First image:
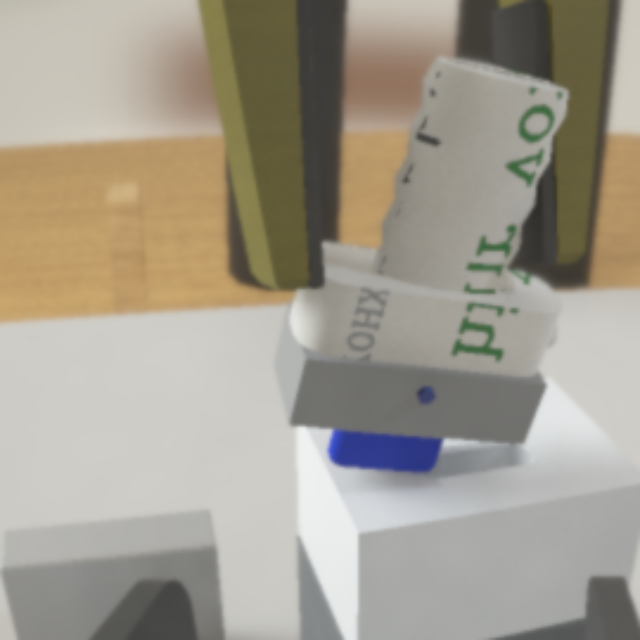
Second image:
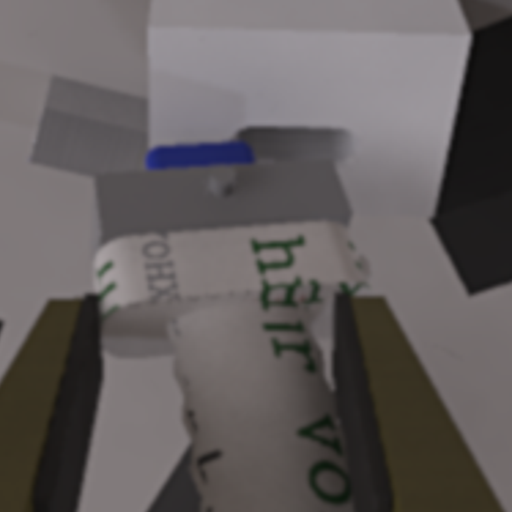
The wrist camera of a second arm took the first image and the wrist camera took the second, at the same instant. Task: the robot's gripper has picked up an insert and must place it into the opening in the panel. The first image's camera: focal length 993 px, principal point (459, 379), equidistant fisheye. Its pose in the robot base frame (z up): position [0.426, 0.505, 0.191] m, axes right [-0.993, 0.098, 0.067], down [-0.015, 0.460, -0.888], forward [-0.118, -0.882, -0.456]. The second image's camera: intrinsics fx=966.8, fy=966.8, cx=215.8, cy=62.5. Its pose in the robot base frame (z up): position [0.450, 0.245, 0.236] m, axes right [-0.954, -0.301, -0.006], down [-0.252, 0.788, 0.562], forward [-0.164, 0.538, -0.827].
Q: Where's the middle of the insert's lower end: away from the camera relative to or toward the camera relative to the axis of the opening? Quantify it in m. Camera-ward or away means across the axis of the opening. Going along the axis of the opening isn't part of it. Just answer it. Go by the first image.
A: toward, 0.0069 m

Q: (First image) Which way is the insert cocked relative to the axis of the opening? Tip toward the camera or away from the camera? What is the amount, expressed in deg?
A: away, 2°

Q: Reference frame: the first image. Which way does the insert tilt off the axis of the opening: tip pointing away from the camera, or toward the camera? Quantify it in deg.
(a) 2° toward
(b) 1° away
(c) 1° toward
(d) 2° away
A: d

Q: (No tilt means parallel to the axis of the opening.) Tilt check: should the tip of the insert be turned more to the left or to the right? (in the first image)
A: right

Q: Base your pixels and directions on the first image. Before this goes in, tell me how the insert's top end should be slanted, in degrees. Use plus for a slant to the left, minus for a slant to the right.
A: +13°

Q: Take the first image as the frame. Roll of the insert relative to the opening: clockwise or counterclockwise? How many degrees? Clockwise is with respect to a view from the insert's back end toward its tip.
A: clockwise, 4°

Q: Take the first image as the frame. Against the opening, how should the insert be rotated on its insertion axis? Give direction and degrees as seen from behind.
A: Anticlockwise 4°

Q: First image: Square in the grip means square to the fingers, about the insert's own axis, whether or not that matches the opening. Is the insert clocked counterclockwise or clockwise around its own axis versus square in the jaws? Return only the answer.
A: clockwise

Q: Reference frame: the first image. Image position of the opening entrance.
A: (473, 457)

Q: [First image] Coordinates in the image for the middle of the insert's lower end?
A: (380, 461)

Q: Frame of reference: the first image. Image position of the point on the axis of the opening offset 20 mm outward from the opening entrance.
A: (482, 360)

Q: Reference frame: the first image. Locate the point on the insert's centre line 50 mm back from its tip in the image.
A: (462, 202)

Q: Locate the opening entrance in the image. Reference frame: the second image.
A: (295, 147)

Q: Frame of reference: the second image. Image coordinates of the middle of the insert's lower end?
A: (198, 152)

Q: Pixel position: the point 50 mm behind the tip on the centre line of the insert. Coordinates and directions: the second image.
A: (257, 396)

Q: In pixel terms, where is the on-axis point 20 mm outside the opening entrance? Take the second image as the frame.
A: (302, 222)

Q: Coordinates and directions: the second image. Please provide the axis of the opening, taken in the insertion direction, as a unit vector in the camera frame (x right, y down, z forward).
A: [0.01, -0.56, 0.83]

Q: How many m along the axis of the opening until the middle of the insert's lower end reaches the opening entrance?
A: 0.0022 m

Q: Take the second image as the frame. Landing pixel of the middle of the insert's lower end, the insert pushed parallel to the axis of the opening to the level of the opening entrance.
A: (198, 145)

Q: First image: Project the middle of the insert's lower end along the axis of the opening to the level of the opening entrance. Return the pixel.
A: (380, 471)

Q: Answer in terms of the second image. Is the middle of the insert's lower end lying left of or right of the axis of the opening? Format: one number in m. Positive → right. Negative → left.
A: -0.0180

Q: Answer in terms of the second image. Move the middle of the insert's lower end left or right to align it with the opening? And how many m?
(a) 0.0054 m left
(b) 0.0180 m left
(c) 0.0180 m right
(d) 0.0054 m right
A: c
